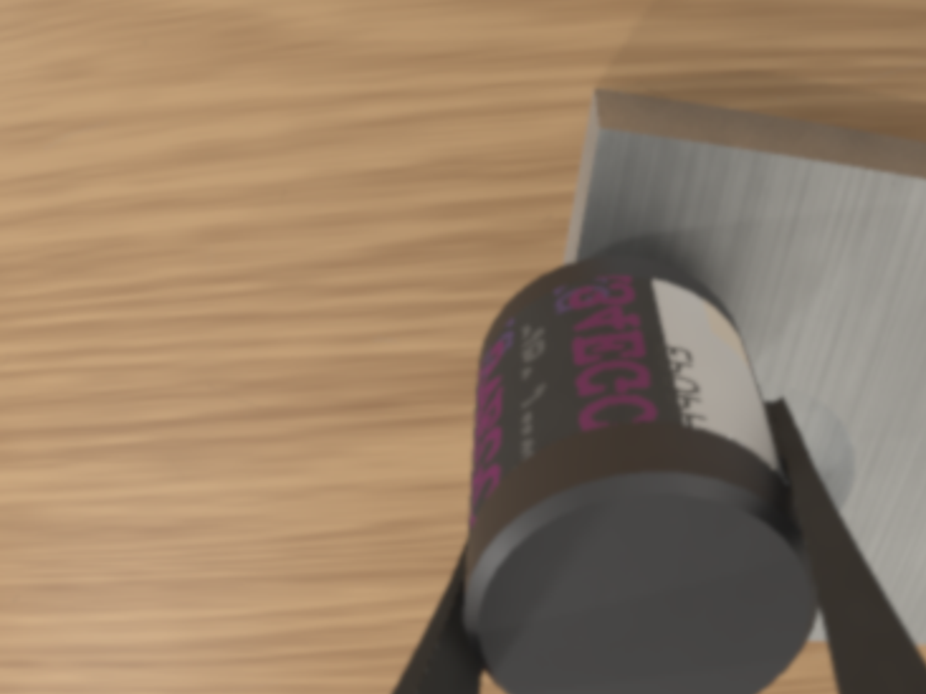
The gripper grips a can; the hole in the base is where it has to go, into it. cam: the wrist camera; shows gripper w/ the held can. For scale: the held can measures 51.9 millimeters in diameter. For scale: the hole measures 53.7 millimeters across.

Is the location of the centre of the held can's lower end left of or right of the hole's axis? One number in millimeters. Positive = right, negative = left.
-21
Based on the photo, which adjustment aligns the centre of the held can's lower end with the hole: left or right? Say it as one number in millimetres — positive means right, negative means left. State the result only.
21
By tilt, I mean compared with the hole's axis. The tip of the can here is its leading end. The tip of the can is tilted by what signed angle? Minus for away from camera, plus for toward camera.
-3°
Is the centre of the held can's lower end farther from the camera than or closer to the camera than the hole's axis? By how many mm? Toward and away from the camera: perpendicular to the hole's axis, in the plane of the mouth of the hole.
39 mm closer
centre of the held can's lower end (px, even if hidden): [611, 372]
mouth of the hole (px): [735, 482]
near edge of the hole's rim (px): [722, 383]
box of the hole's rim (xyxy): [613, 381, 854, 570]
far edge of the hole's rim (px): [747, 567]
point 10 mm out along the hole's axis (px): [742, 512]
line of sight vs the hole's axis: 41°
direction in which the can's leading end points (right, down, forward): [-0.08, -0.51, 0.86]
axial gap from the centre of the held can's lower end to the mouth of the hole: 7 mm
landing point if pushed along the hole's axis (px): [609, 354]
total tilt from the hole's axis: 3°
